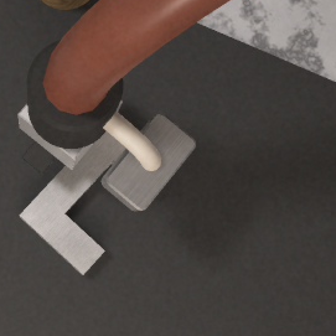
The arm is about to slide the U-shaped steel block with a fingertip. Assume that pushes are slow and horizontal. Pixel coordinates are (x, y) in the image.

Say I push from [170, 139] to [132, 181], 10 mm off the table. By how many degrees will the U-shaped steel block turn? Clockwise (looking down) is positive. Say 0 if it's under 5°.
10
